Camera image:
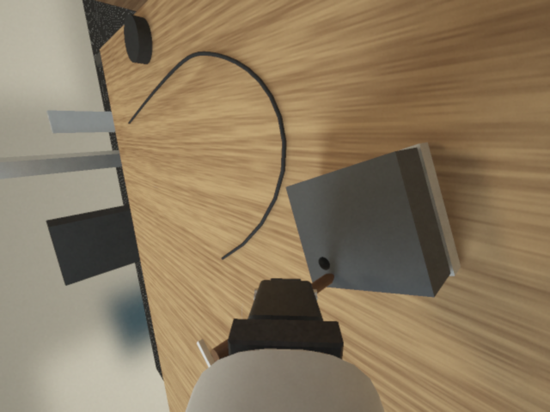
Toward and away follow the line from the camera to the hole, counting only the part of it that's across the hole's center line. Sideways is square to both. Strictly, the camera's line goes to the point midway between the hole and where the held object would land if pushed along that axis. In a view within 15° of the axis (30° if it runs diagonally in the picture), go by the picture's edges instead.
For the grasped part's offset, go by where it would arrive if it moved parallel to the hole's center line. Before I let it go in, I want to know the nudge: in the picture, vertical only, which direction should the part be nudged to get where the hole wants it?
Up
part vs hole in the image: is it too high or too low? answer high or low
low
